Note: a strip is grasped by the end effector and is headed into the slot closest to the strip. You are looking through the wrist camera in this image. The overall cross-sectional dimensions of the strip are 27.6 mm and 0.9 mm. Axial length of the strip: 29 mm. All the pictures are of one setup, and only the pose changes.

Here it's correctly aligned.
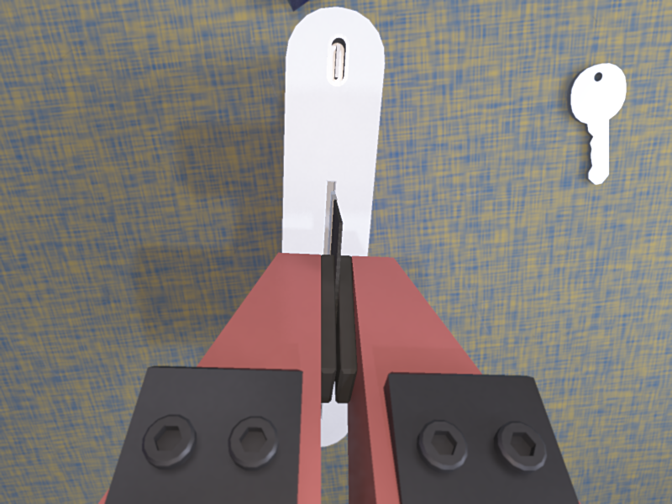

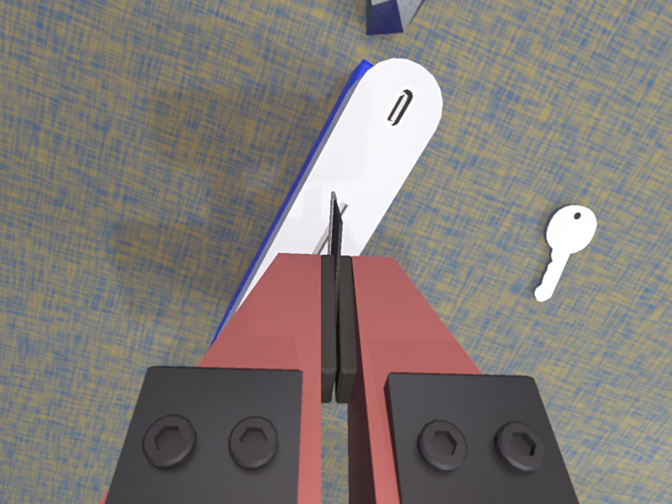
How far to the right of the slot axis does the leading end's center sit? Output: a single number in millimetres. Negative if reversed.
+2.8
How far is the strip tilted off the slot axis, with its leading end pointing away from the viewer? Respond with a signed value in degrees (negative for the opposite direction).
0.0
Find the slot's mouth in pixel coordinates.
(317, 250)

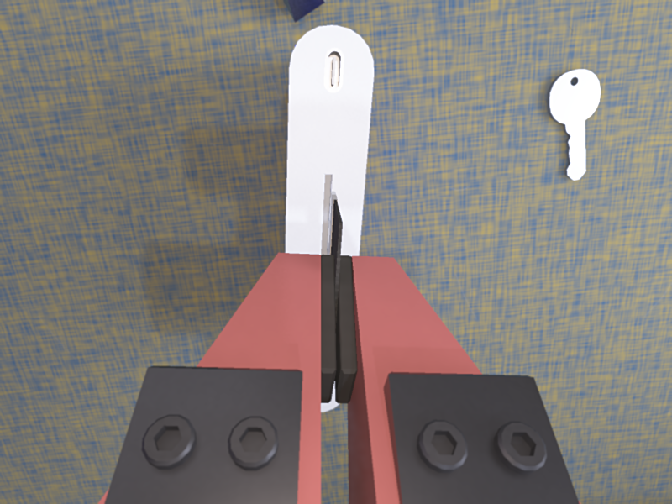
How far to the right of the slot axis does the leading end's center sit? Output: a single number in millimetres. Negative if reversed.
+0.3
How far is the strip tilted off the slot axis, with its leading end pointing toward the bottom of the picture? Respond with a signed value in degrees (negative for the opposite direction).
0.0
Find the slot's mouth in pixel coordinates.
(325, 224)

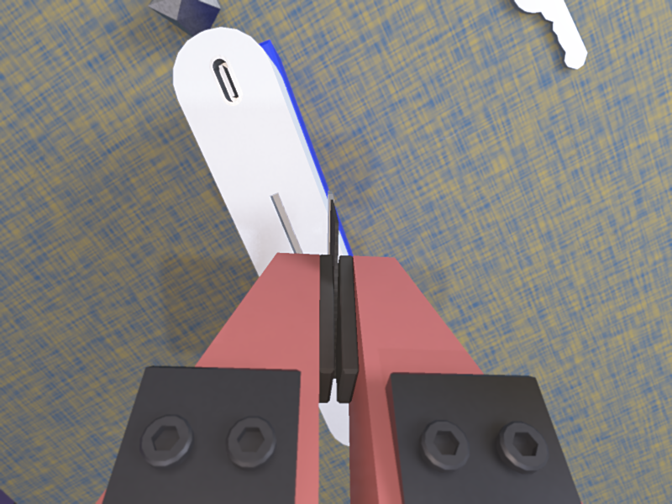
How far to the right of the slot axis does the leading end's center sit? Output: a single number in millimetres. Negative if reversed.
+7.8
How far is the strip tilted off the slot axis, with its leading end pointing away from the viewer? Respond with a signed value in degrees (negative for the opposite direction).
0.0
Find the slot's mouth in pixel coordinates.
(296, 249)

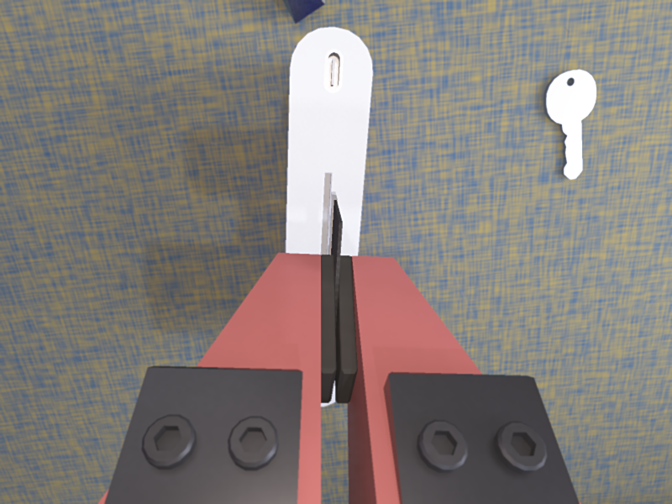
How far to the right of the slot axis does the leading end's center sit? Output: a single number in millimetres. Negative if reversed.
+0.3
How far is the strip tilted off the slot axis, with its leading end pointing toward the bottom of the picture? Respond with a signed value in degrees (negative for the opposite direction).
+0.2
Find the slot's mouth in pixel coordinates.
(325, 222)
